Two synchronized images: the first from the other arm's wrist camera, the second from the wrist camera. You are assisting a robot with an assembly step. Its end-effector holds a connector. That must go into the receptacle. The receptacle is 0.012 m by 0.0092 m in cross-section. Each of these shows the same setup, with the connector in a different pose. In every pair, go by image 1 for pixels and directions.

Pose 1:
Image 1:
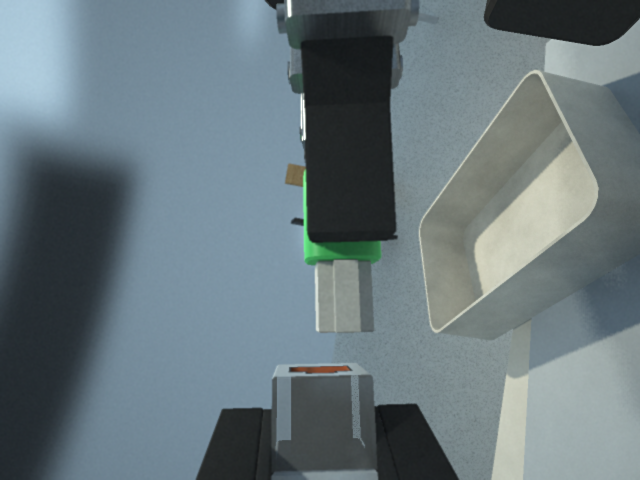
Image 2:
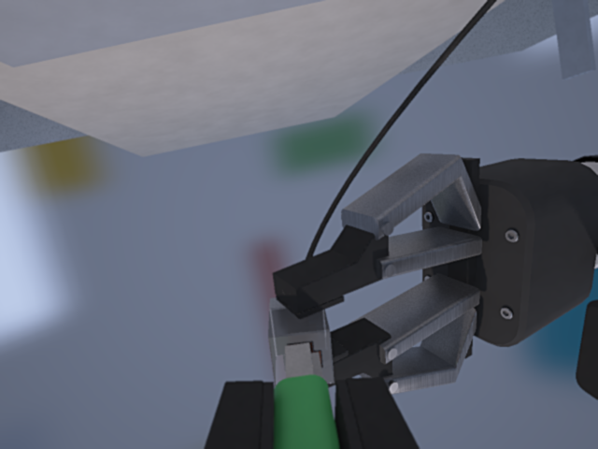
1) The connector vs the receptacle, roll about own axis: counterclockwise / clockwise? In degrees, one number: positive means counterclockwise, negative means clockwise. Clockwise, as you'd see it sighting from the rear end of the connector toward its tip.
2.0
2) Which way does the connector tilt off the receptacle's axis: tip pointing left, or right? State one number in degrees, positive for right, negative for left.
0.0
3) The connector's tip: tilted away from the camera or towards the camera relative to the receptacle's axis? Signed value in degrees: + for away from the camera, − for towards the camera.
0.0
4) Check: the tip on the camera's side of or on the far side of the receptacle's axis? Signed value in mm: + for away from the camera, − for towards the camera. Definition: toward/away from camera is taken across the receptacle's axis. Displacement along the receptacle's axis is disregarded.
1.0
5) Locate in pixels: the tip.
(344, 331)
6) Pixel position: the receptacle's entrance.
(319, 369)

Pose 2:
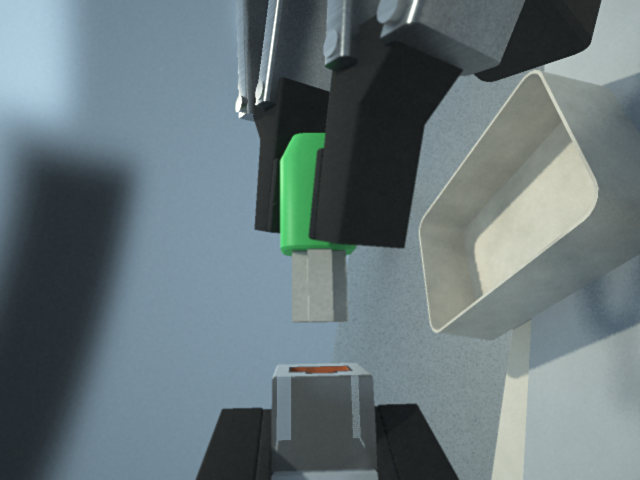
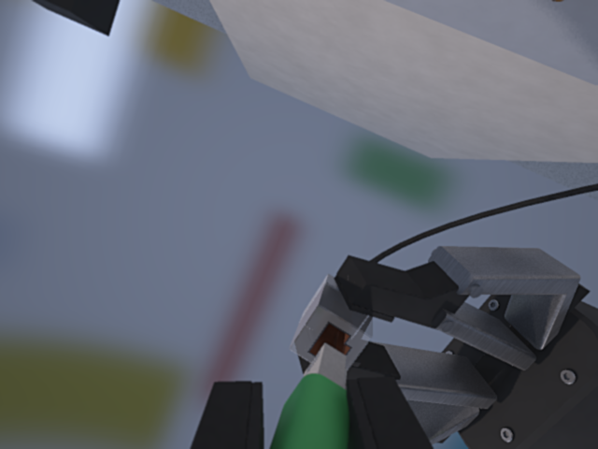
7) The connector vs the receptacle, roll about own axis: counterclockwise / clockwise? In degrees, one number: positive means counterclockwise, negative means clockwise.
0.0
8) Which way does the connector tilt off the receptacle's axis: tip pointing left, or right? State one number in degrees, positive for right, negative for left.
-0.1
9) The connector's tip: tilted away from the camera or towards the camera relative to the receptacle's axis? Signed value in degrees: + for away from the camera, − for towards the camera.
0.0
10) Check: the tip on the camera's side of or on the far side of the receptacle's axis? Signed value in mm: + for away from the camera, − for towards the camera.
0.0
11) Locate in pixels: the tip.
(319, 321)
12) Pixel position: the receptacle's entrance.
(319, 369)

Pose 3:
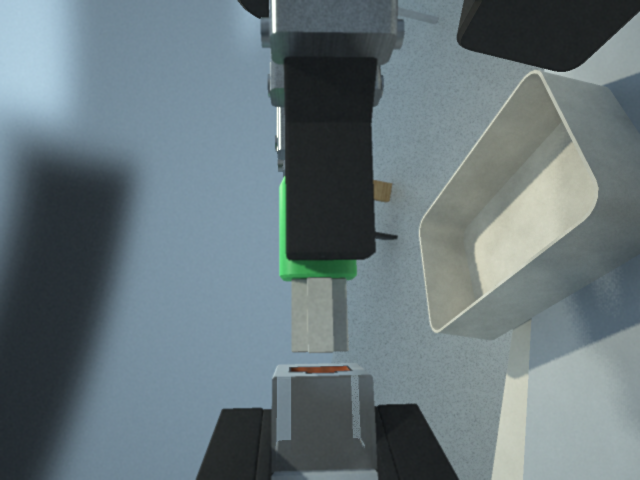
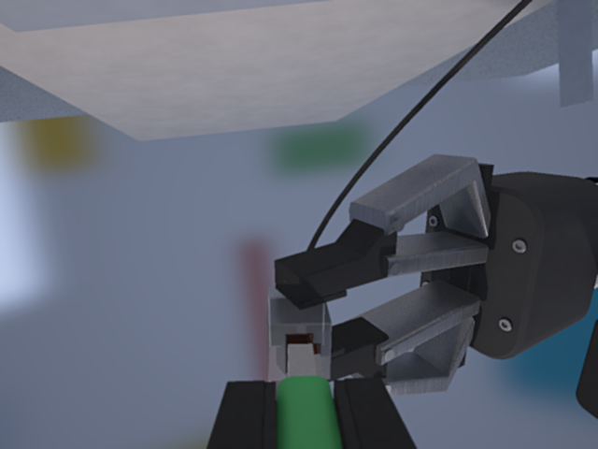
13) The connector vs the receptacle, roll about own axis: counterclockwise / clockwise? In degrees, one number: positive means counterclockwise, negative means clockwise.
0.0
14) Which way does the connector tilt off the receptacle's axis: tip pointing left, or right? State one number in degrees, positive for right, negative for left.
0.0
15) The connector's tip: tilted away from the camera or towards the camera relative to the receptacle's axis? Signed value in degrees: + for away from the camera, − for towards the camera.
0.0
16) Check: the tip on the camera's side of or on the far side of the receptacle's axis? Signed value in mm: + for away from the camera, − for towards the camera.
0.0
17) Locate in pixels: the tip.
(319, 350)
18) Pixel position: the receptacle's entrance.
(319, 369)

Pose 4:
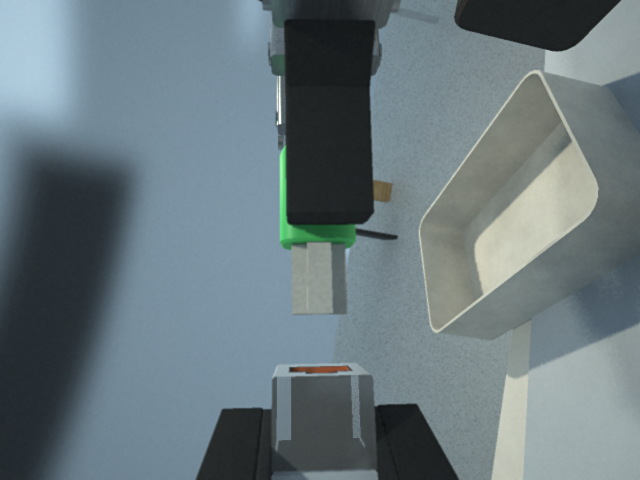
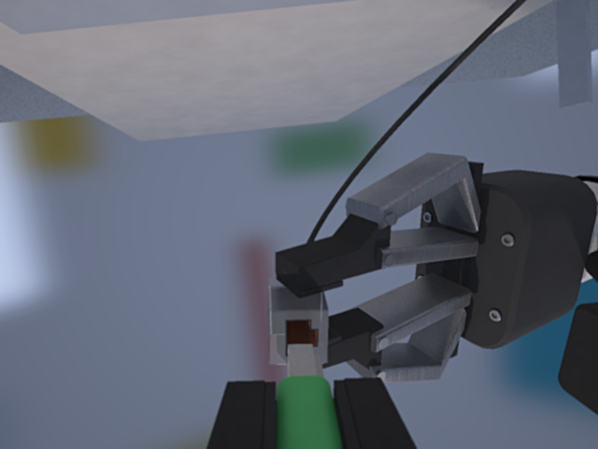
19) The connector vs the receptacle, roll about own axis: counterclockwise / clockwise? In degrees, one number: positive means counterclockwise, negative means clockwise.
0.0
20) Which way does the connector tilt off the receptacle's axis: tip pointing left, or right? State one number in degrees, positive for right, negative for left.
-0.1
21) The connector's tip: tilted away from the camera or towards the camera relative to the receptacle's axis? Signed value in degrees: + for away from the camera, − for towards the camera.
0.0
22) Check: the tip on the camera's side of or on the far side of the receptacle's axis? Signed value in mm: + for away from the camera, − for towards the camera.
0.1
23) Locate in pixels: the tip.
(318, 314)
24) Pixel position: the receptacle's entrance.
(319, 369)
